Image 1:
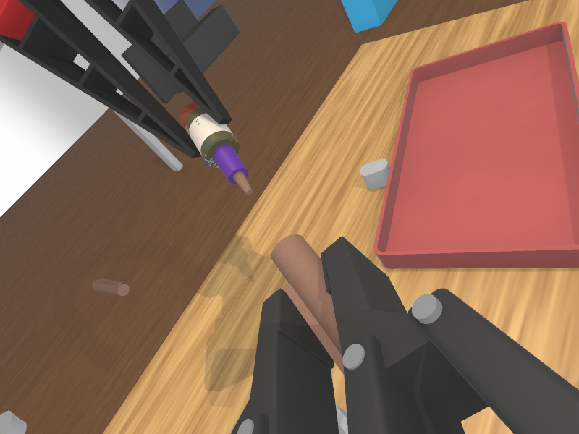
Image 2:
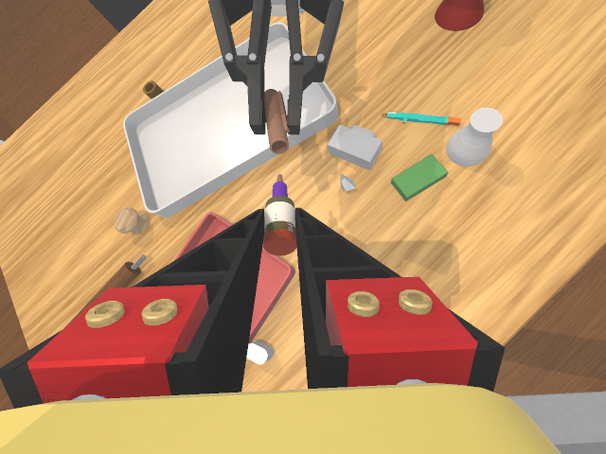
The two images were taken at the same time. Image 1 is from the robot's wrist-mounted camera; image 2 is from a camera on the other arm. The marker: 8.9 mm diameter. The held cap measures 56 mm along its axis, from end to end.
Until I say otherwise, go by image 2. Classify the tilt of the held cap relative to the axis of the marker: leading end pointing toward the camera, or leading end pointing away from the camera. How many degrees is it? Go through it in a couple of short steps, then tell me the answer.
Leading end at (279, 147)
50 mm back along its center line: (271, 101)
If it were straight, that would be at (279, 107)
The difference has a component of 6.1 px toward the camera
At about 1.27 px/mm, that's 6.1 / 1.27 = 4.8 mm
Its tail end leans asin(4.8 / 50) = 6° that way, so its leading end points away from the camera
Final answer: Away, 6°
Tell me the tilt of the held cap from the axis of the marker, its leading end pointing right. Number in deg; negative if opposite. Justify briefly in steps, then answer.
Leading end at (279, 147)
50 mm back along its center line: (271, 101)
If it were straight, that would be at (279, 107)
The difference has a component of 7.4 px left
At about 1.34 px/mm, that's 7.4 / 1.34 = 5.5 mm
Its tail end leans asin(5.5 / 50) = 6° that way, so its leading end points right
Final answer: 6
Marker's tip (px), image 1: (249, 192)
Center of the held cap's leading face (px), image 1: (287, 248)
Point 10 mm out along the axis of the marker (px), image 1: (262, 211)
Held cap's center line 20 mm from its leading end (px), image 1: (322, 293)
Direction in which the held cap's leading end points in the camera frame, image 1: [-0.51, -0.61, 0.60]
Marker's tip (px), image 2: (279, 175)
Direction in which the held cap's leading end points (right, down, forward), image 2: [0.15, 0.81, -0.56]
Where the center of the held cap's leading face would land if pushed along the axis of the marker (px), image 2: (279, 175)
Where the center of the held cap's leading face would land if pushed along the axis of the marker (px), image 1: (249, 192)
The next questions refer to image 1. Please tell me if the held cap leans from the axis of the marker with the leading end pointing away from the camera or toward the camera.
Away
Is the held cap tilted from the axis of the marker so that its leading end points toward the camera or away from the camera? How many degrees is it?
Away, 8°
